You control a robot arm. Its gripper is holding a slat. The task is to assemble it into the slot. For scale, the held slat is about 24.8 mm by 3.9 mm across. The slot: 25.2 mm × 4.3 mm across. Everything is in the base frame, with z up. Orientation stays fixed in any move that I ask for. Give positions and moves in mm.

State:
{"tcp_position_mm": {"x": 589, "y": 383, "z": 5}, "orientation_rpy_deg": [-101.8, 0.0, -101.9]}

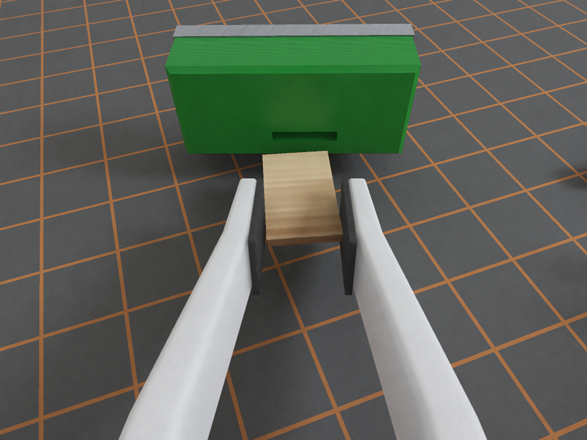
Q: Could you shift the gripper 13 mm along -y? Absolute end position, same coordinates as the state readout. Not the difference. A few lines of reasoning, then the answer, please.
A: Now at {"x": 589, "y": 383, "z": 5}
Move by {"x": 0, "y": -13, "z": 0}
x: 589 + 0 = 589
y: 383 - 13 = 370
z: 5 + 0 = 5
Answer: {"x": 589, "y": 370, "z": 5}
